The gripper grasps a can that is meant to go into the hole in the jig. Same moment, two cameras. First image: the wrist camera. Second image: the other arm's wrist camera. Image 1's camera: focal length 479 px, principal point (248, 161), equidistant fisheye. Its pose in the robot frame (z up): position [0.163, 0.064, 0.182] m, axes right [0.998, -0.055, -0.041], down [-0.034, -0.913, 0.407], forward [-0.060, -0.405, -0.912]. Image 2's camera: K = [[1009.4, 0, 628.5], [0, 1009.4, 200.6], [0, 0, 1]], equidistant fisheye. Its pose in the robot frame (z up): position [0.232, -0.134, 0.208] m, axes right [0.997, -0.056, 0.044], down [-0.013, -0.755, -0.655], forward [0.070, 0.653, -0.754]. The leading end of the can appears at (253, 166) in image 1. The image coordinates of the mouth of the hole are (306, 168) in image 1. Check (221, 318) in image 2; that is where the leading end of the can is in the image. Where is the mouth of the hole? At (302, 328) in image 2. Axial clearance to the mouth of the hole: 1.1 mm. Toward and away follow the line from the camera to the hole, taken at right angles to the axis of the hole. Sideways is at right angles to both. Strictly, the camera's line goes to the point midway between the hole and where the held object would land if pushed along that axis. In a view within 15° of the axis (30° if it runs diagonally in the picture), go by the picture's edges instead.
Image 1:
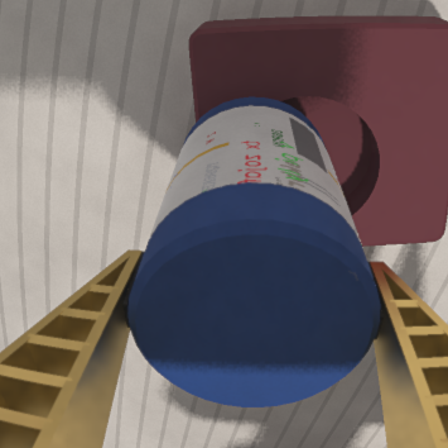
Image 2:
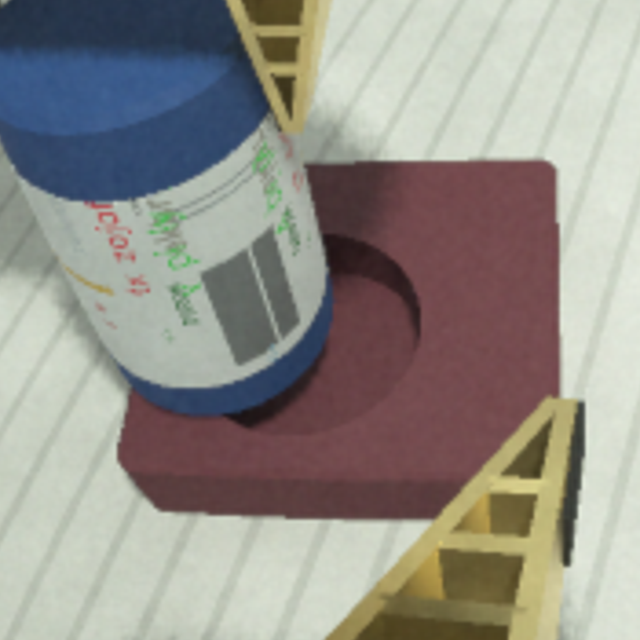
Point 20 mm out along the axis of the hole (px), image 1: (311, 194)
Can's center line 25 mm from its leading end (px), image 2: (194, 248)
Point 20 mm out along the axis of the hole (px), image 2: (282, 274)
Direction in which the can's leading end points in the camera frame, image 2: [-0.08, 0.67, 0.74]
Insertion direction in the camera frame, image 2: [-0.04, 0.66, 0.75]
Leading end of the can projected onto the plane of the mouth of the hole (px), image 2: (223, 320)
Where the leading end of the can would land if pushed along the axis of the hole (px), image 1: (253, 165)
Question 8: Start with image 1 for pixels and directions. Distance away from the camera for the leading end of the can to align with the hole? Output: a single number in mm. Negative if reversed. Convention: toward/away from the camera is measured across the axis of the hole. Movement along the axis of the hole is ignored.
+2
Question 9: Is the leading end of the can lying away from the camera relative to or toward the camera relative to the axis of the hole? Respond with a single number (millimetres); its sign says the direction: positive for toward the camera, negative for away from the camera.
+2
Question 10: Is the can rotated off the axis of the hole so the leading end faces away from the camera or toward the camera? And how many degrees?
1° away
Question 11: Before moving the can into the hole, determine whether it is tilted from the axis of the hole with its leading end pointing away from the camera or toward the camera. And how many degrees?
1° away
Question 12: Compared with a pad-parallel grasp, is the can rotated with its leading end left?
Yes
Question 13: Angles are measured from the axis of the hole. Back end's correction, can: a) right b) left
b
